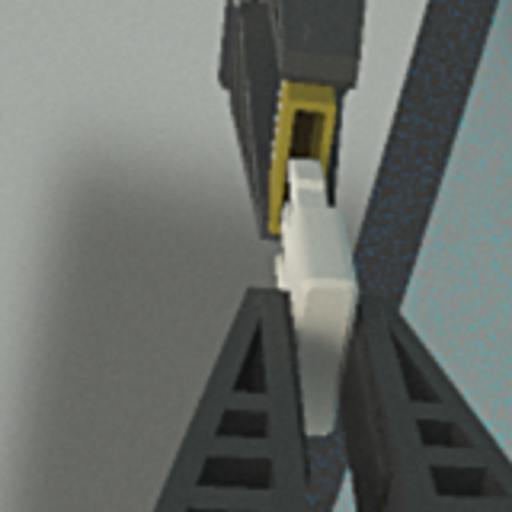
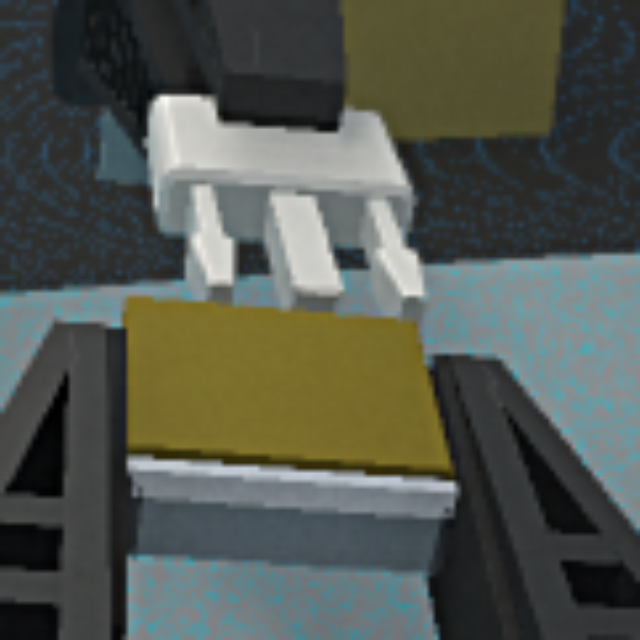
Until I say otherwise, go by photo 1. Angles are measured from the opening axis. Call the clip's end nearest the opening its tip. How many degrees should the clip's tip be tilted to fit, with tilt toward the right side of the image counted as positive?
3°

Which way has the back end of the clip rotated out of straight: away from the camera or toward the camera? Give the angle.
Toward the camera, 2°

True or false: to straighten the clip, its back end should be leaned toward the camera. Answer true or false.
false

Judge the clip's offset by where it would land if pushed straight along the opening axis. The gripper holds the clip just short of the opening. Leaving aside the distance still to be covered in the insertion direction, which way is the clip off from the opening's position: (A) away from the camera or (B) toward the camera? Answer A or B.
A

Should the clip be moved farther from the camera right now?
No

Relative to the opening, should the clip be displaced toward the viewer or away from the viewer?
Toward the viewer
